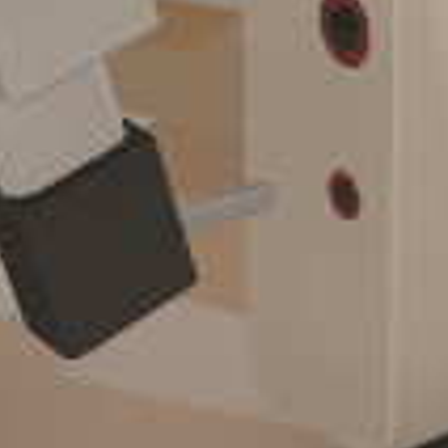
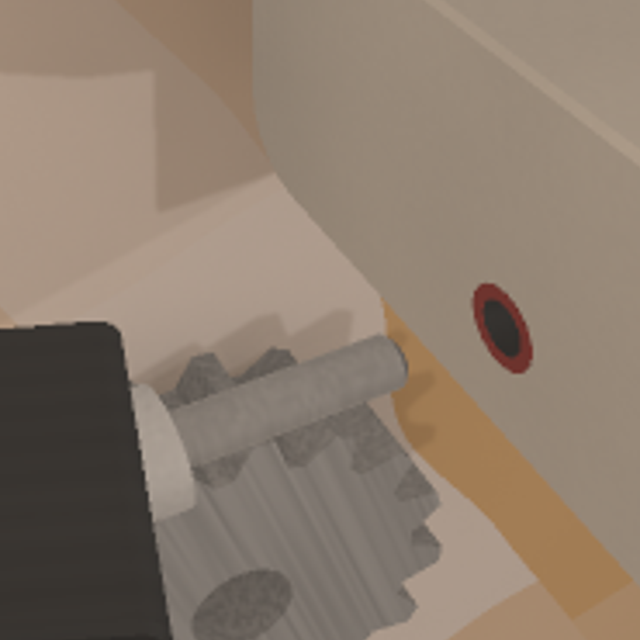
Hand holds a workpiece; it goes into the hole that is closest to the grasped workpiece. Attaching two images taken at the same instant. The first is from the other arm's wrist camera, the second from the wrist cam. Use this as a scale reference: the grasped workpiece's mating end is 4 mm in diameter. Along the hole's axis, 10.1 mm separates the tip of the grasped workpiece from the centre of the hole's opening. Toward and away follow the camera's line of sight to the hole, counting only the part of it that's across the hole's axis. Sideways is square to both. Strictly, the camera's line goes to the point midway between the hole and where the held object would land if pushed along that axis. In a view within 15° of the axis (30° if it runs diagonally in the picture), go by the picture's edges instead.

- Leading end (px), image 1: [269, 194]
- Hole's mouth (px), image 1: [344, 195]
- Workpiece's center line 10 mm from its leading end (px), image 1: [205, 214]
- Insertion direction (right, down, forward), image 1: [0.72, -0.24, 0.65]
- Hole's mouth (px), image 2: [502, 328]
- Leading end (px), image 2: [397, 358]
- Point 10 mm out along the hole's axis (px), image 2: [381, 368]
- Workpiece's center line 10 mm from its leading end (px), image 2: [270, 405]
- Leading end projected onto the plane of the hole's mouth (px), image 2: [521, 316]
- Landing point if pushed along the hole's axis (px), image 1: [331, 175]
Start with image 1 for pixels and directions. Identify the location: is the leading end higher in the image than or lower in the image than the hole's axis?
Higher
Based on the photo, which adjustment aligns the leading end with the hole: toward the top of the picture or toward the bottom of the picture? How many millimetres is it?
Down, 3 mm
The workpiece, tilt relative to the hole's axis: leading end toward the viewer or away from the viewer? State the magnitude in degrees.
Away, 2°
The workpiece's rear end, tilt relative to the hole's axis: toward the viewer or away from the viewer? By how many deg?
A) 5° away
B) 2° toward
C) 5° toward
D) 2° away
B
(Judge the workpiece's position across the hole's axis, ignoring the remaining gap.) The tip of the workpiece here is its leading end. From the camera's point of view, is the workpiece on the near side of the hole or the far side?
The far side.
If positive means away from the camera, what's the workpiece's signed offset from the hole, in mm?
+2 mm
